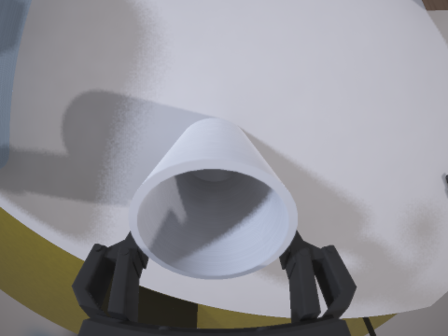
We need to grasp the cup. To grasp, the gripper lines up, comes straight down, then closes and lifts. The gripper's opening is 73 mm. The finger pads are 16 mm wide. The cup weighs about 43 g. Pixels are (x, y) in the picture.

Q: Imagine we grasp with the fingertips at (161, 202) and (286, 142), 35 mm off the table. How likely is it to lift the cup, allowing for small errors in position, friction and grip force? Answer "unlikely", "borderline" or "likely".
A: borderline
